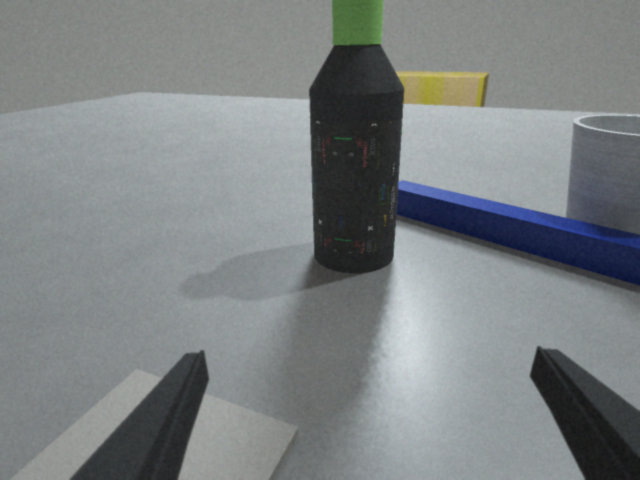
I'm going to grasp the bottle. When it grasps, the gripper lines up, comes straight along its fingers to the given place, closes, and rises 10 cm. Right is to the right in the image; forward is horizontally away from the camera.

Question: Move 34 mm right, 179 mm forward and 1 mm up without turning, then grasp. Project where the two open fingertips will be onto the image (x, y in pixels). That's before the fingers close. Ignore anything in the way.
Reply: (328, 163) and (457, 160)

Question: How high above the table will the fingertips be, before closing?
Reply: 67 mm

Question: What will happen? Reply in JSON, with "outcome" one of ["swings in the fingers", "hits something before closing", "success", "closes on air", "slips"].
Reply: {"outcome": "hits something before closing"}

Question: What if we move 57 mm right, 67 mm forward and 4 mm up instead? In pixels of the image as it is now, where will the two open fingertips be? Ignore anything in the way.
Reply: (394, 233) and (605, 229)

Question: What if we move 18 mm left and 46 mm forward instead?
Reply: (187, 271) and (419, 268)

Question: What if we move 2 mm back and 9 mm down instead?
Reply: (210, 395) and (529, 392)

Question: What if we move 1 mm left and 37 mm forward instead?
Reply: (231, 284) and (477, 281)
